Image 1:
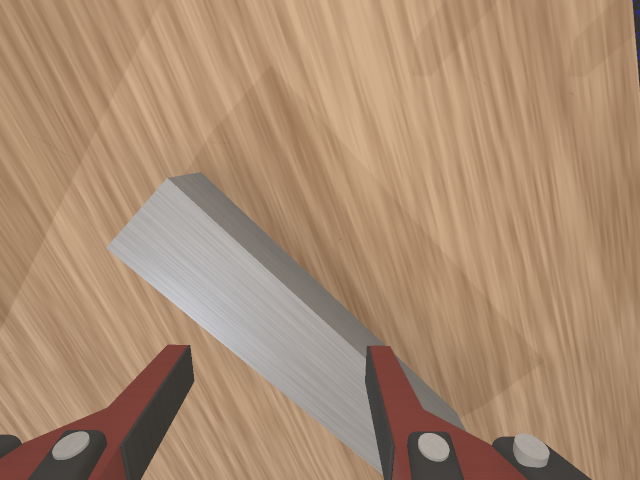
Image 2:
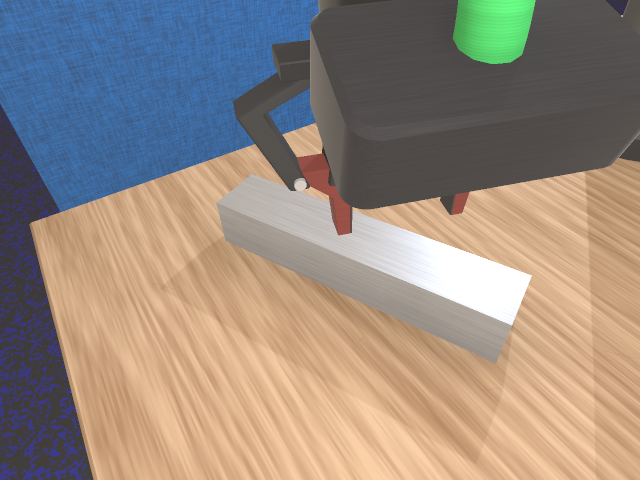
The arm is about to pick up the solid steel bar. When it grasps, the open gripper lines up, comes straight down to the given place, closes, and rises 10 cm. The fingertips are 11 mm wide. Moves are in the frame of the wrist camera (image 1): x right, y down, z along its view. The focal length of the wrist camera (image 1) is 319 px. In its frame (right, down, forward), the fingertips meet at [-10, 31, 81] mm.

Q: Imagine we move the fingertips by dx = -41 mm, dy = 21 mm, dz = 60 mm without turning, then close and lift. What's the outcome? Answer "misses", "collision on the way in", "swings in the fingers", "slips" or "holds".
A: collision on the way in
